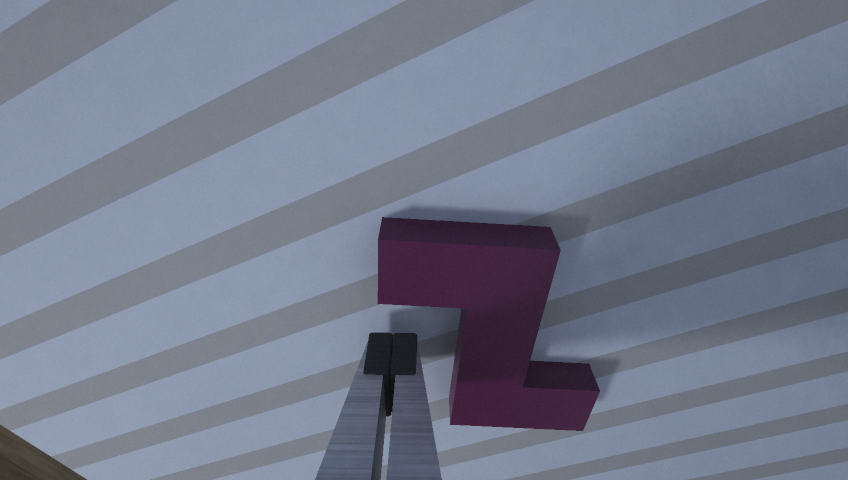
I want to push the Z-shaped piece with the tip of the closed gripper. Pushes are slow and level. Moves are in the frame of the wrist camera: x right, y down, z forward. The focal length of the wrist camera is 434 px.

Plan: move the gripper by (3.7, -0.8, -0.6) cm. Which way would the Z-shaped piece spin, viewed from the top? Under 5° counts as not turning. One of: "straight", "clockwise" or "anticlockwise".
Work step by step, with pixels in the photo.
The push goes from (394, 354) to (513, 332).
In the photo, it goes mostly right.
The center of mass is at (494, 336).
The push's line passes through the center of mass.
Pushing right, through the center of mass, slides it with almost no turn.
Answer: straight
